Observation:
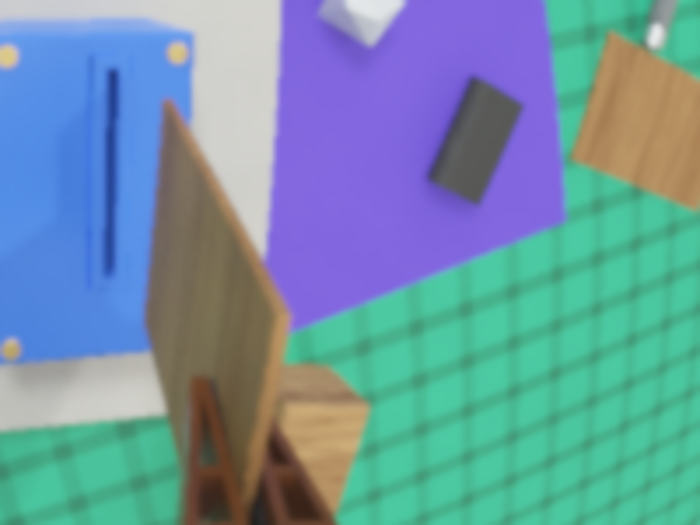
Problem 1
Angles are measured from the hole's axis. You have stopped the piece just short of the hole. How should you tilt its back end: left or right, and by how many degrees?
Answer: Right, 9.2°
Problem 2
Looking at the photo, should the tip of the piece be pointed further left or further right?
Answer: It should be pointed further left.
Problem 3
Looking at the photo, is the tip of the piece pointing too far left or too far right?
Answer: It's pointing too far right.
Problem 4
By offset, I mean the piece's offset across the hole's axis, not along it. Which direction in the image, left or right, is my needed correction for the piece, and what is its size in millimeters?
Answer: Left, 1.5 mm
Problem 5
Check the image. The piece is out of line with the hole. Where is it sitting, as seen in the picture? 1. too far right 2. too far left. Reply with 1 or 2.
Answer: 1
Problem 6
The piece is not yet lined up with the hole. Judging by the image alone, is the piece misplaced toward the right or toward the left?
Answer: Toward the right
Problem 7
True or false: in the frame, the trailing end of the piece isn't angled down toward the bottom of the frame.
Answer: False
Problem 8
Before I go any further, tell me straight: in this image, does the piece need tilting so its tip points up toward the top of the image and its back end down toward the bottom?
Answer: No
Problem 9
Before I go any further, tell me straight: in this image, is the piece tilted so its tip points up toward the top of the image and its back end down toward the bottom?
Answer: Yes
